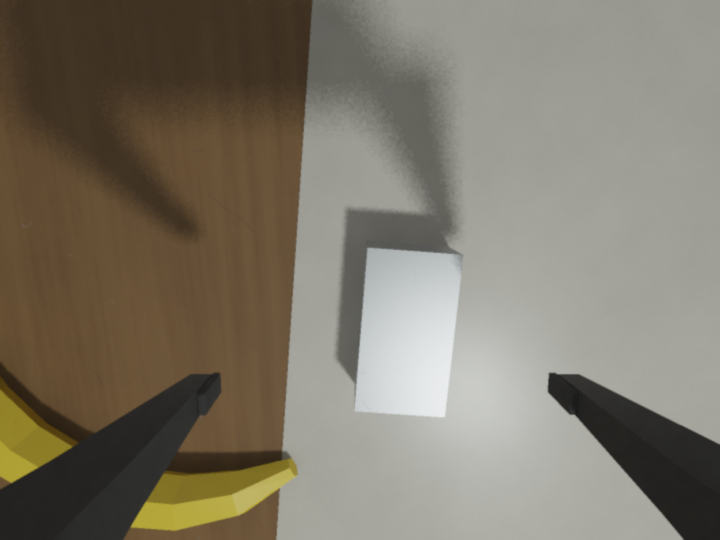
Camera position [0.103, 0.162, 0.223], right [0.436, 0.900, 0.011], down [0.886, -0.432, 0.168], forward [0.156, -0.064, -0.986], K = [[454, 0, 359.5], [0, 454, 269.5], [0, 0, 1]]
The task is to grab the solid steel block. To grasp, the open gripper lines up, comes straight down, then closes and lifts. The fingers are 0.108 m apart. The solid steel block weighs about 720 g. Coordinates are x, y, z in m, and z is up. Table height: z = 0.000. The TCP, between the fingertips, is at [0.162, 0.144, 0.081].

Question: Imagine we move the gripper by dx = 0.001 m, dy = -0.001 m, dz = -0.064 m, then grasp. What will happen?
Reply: It's held firmly, and lifts cleanly.

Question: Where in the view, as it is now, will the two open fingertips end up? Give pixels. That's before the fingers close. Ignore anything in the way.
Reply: [260, 329] and [490, 329]

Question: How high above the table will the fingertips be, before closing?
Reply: 0.017 m

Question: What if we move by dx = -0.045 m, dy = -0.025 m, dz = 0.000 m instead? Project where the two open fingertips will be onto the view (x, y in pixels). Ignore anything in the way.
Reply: [85, 295] and [424, 296]

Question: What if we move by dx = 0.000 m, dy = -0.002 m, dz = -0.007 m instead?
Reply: [222, 377] and [533, 376]
